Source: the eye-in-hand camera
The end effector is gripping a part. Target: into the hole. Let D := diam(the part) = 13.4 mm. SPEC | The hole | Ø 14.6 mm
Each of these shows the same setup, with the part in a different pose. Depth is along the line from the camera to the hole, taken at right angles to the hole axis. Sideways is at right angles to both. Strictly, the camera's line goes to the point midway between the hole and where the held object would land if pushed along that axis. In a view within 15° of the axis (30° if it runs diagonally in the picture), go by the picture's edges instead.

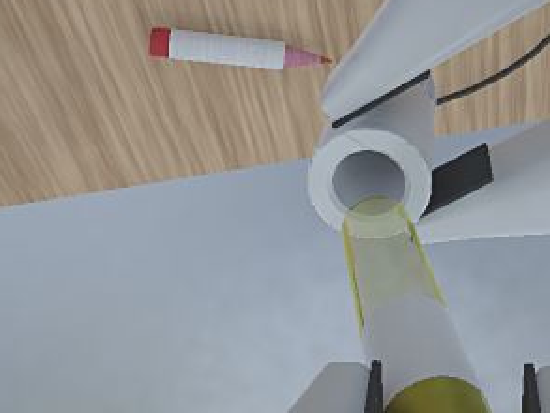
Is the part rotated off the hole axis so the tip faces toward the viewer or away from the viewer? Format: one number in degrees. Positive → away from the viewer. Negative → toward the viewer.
9.7

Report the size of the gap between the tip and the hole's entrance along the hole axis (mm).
7.0 mm

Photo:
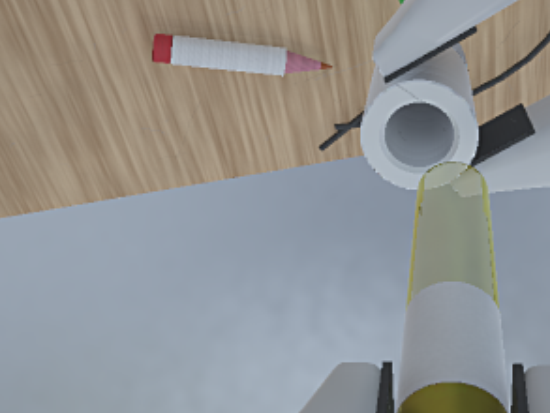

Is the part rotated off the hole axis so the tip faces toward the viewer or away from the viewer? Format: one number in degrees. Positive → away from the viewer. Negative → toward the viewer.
-2.0

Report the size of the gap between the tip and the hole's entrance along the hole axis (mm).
16.0 mm

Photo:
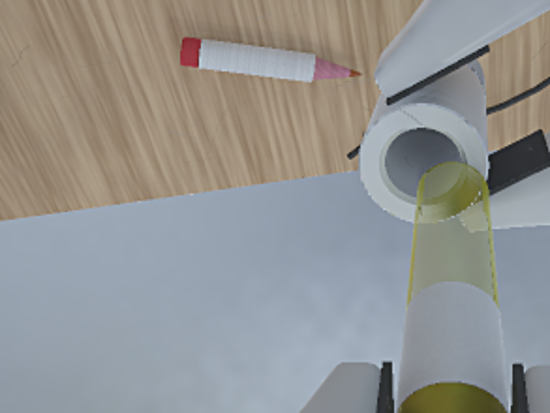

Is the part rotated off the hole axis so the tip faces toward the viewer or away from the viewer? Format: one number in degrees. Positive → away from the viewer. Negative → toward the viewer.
-2.2

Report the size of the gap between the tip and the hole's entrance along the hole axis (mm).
0.7 mm

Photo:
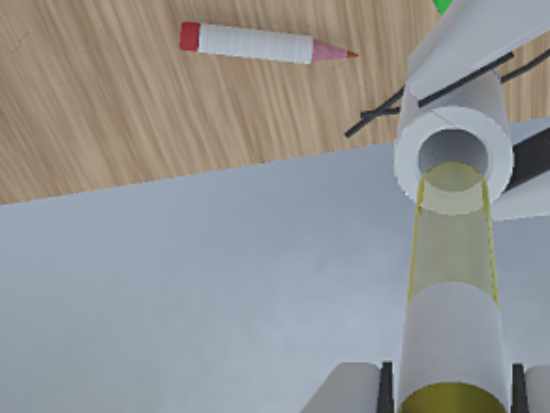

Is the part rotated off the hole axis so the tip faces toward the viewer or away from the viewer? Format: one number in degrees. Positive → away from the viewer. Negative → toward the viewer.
0.0

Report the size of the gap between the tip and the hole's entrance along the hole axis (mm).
11.9 mm

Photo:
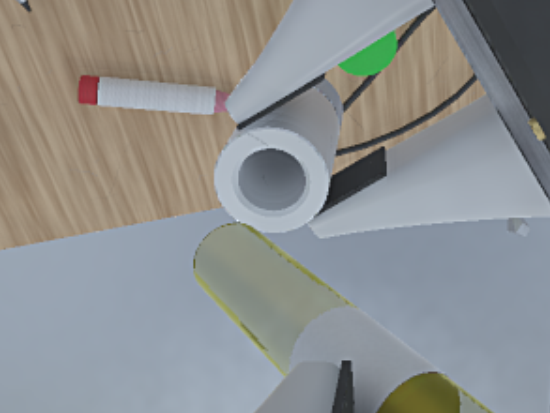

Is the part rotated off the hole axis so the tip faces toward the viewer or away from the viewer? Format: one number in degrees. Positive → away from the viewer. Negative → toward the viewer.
18.6

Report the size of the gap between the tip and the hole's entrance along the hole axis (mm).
28.8 mm

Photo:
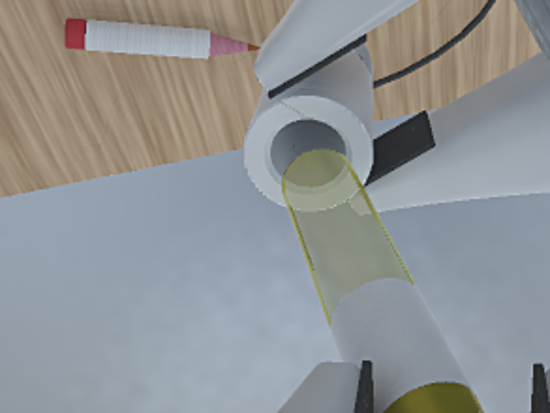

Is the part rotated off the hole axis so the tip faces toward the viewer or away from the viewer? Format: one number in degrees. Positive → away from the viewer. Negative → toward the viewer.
-0.6

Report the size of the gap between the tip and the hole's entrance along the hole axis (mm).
7.6 mm
